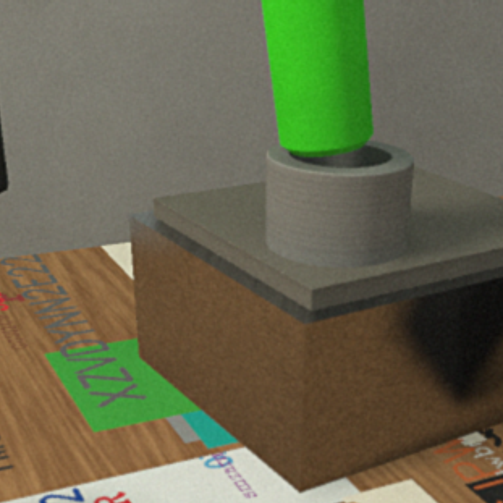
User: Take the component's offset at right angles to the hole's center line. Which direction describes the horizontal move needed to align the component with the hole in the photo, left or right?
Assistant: Right
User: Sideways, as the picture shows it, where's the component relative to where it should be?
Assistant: Too far left
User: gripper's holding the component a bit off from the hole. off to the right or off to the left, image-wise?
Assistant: to the left
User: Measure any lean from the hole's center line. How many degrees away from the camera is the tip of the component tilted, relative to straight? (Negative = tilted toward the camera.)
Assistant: 2°
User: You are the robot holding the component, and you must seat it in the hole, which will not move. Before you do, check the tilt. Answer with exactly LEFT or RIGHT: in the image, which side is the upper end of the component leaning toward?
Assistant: LEFT
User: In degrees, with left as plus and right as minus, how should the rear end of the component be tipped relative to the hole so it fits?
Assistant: -8°
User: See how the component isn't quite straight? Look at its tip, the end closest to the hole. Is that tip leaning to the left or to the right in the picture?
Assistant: Right
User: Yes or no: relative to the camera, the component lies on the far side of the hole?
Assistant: No
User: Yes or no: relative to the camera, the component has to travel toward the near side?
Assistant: No
